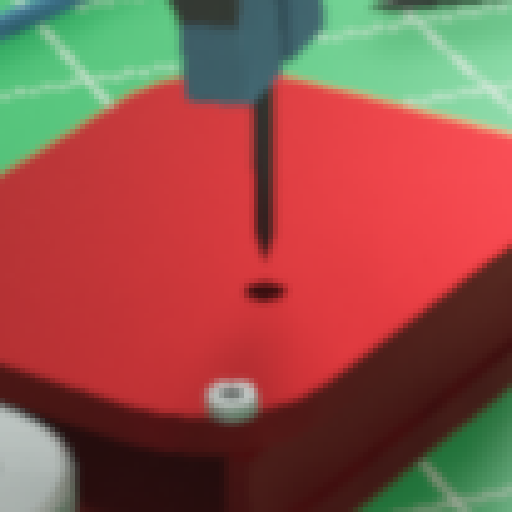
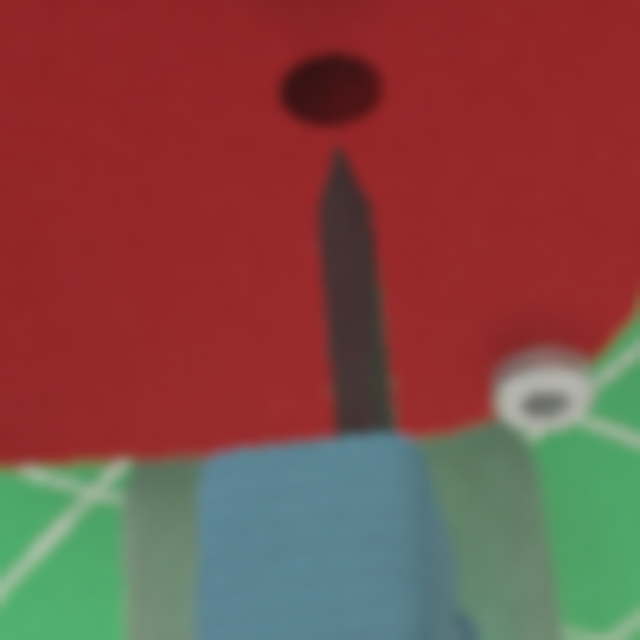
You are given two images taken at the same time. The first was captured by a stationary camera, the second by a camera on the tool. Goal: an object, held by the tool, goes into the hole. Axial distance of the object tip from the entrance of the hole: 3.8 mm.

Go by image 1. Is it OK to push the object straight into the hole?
Yes. It's lined up and straight, so slide it straight in.

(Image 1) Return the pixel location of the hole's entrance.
(265, 291)

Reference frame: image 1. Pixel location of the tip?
(265, 261)

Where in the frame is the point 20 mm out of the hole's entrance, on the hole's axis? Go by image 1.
(263, 130)

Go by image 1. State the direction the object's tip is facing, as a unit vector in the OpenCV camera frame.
[0.03, 0.84, 0.55]

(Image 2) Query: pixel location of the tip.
(338, 148)

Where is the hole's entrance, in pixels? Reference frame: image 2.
(331, 90)

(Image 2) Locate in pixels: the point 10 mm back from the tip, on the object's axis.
(354, 317)

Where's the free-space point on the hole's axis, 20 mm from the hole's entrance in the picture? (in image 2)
(364, 433)

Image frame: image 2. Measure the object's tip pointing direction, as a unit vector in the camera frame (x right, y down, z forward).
[-0.09, -0.86, 0.51]

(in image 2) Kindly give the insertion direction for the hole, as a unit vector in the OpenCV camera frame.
[-0.09, -0.86, 0.51]

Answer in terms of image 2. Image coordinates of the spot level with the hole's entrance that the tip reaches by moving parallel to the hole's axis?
(332, 90)

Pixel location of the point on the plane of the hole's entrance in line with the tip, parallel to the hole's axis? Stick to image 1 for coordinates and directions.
(265, 291)
